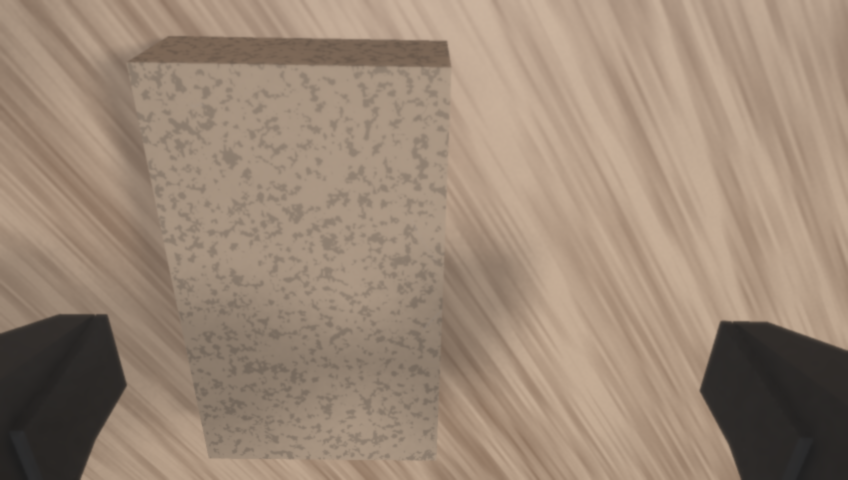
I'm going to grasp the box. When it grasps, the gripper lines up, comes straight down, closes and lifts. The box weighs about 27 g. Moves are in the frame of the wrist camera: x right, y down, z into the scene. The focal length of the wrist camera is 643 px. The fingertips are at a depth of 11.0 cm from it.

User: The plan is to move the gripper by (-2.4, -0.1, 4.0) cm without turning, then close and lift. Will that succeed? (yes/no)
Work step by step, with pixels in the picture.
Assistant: Open fingertips: (97, 317) and (531, 322)
Their height above the table: 0.9 cm
Way in: clear.
The fingers overlap it by 1.2 cm from their tips.
Width at the pads: 5.4 cm
Once gripped, the pads press on it head-on.
Weight: about 27 g
Center of mass: (316, 270), 1.5 cm horizontally from the middle of where it's gripped
The pads can hold that.
Answer: yes
